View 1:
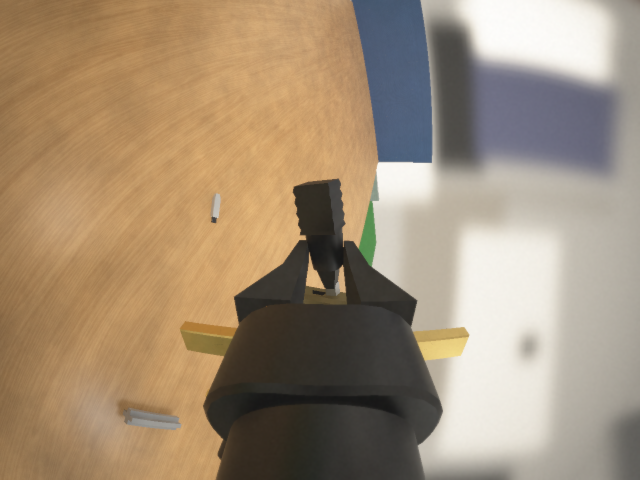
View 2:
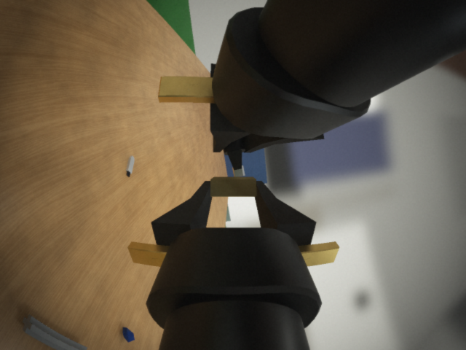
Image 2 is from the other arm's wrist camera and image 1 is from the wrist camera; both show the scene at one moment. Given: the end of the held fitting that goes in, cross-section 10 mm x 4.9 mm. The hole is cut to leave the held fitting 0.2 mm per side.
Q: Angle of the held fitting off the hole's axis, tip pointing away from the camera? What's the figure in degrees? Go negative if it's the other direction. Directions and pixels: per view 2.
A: 4
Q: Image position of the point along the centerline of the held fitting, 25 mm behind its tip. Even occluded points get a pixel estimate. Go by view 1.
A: x=327, y=261
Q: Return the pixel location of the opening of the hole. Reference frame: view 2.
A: x=228, y=177
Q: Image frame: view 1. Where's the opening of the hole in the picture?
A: x=318, y=292
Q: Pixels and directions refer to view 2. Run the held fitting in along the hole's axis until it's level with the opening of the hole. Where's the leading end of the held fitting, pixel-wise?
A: x=239, y=177
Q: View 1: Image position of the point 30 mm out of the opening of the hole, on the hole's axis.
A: x=321, y=253
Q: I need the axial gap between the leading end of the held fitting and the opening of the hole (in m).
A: 0.0011
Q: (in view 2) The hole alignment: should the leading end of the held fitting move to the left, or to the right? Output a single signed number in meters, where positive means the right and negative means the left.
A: -0.0099
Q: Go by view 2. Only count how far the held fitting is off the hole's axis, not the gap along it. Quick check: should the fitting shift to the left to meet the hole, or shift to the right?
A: It should shift to the left.
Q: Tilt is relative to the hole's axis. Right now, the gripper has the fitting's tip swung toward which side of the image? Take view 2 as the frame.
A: Right
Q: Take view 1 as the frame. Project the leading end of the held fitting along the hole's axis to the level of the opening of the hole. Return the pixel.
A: x=332, y=295
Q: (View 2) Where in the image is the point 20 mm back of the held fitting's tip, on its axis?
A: x=235, y=154
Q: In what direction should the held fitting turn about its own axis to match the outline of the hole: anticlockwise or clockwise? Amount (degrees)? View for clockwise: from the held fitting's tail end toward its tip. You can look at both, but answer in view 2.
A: Can't tell exactly from this view: somewhere between 8° clockwise and 24° anticlockwise. A closer look or another angle would help.
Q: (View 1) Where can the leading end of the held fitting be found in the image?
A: x=332, y=294
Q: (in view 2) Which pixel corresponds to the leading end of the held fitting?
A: x=239, y=176
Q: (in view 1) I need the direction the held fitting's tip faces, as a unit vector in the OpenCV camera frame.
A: [0.13, 0.94, 0.31]
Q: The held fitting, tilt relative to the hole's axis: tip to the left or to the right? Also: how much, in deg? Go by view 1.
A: 11° right
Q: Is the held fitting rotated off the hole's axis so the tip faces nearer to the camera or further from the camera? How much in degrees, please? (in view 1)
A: 2° further
